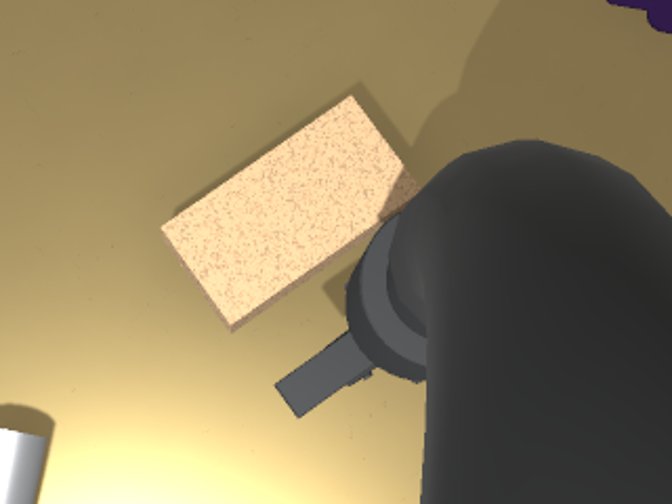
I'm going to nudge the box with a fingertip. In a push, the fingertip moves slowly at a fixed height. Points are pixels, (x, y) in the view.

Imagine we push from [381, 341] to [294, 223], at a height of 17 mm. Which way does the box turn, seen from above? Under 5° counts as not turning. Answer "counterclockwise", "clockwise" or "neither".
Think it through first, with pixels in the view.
In the view, it goes mostly up.
The center of mass is at [289, 216].
The push's line passes through the center of mass.
Pushing up, through the center of mass, slides it with almost no turn.
Answer: neither
